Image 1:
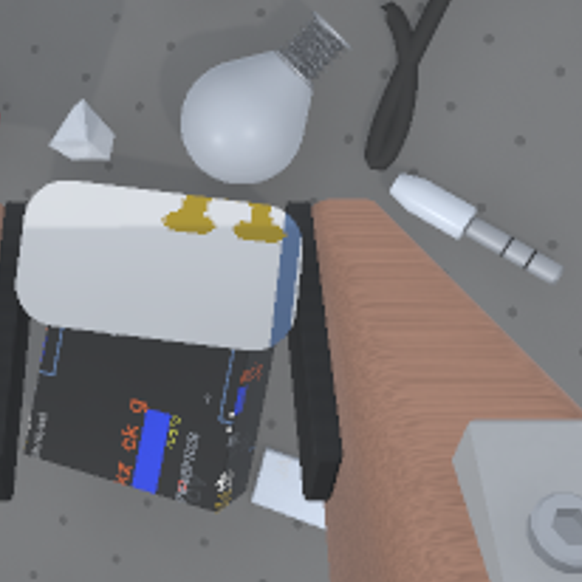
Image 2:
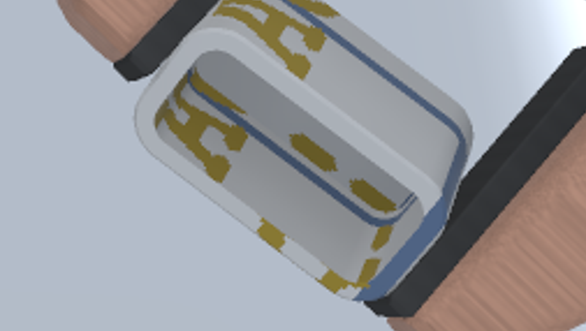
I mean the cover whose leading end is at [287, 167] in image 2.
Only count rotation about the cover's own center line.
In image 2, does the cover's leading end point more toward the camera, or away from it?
toward

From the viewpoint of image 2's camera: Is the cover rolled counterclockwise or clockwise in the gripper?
counterclockwise

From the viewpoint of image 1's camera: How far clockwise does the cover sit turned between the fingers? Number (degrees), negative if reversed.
+7
